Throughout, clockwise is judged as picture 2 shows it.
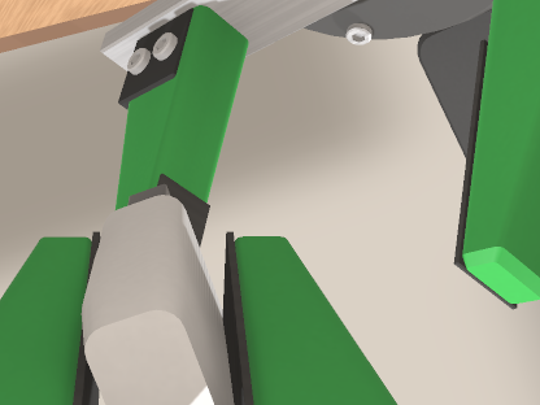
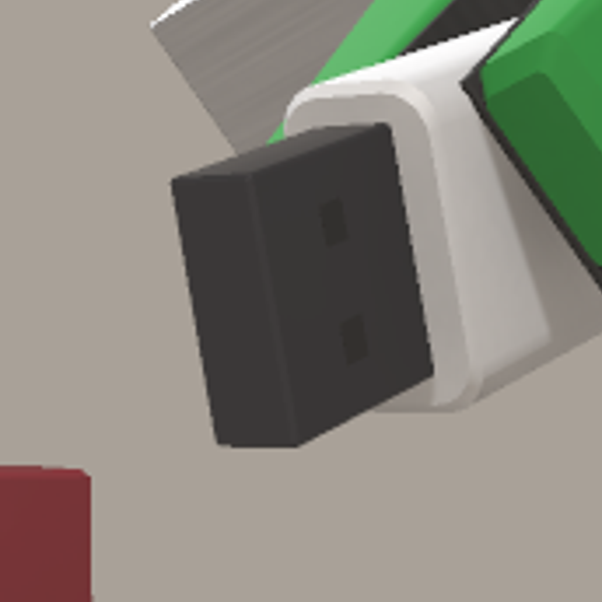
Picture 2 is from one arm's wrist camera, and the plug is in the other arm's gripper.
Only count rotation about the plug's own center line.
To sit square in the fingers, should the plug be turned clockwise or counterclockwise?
Counterclockwise
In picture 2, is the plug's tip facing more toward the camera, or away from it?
Toward
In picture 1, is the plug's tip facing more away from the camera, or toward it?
Away
